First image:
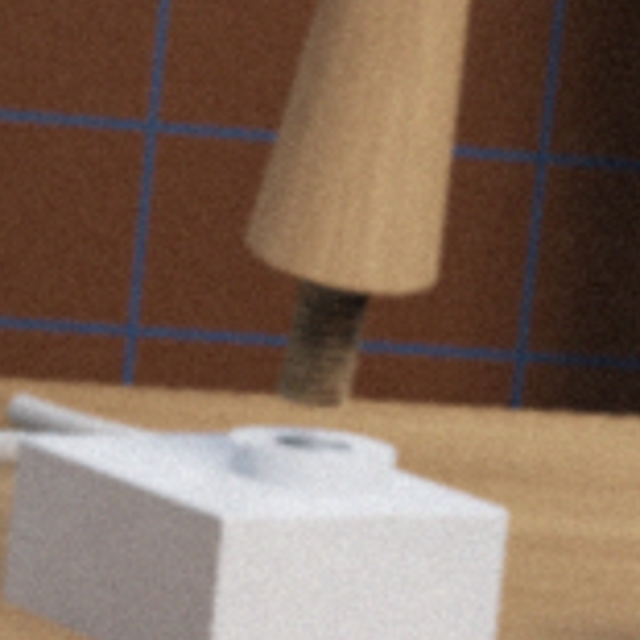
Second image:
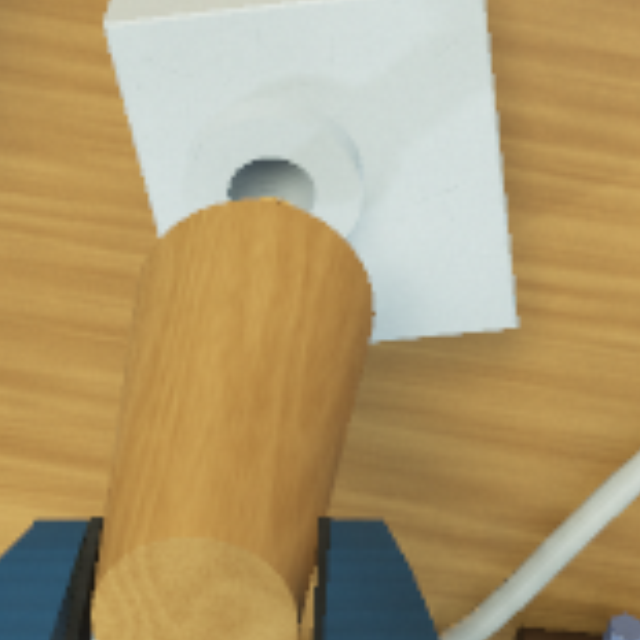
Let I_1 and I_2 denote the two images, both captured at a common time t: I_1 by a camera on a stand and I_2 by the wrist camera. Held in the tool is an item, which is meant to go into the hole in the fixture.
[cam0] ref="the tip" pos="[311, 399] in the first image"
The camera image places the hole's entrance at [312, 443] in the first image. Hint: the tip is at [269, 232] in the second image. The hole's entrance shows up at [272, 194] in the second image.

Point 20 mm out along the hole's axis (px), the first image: [328, 296]
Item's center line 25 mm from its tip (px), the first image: [348, 225]
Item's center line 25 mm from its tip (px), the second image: [251, 328]
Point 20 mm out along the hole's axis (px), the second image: [260, 294]
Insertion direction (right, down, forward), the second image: [0.00, -0.58, 0.82]
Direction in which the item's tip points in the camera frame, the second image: [0.01, -0.40, 0.92]
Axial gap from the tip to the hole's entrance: 6 mm
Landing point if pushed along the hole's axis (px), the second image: [272, 205]
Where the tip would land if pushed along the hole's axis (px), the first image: [307, 441]
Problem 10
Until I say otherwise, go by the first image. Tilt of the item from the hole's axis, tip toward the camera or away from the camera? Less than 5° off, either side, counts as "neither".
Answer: Away
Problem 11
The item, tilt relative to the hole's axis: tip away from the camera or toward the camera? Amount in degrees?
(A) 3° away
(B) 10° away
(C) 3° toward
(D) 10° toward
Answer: B
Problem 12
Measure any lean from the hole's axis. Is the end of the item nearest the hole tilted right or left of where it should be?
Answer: left
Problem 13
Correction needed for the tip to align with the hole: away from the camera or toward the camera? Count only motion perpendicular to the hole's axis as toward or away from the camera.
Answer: Toward
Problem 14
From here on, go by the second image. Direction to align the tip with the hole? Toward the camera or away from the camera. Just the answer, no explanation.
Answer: Toward
